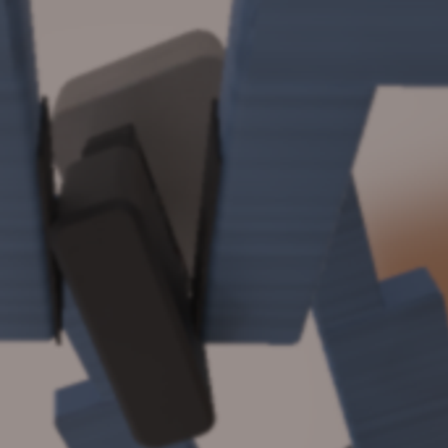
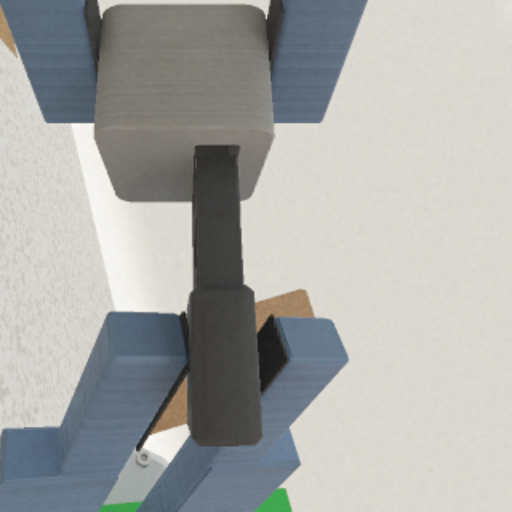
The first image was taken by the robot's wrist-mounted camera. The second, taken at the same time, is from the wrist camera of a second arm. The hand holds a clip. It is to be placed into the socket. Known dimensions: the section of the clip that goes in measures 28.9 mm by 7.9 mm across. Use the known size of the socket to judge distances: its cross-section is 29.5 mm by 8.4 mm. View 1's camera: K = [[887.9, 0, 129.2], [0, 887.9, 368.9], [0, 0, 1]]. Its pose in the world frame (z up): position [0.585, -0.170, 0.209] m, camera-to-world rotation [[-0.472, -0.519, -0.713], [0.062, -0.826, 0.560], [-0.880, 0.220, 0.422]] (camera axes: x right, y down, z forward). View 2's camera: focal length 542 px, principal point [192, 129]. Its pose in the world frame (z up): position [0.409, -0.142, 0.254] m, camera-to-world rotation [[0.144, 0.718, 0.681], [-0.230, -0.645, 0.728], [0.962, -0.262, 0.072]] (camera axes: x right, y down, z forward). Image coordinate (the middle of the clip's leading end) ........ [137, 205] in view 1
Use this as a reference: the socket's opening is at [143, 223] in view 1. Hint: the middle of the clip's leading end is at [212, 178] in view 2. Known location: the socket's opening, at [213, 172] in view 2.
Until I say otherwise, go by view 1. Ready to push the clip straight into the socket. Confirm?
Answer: Not yet. Shift the clip 1 mm to the right and 3 mm further from the camera. Then push it straight in.
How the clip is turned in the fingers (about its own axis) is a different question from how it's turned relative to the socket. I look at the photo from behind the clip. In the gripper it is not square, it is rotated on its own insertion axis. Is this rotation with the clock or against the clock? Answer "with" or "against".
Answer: against
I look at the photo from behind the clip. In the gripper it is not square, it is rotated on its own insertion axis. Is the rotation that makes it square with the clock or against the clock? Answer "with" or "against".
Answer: with
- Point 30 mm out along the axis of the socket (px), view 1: [145, 297]
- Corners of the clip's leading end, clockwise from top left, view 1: [85, 138], [132, 121], [184, 267], [141, 282]
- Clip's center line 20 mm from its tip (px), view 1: [137, 251]
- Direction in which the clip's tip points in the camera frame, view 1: [0.01, -0.49, 0.87]
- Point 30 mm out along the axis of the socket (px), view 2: [217, 328]
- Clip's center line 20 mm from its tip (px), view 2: [215, 276]
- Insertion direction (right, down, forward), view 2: [-0.01, -0.91, 0.41]
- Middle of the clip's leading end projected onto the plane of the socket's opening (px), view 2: [212, 177]
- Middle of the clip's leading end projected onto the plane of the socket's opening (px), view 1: [137, 205]
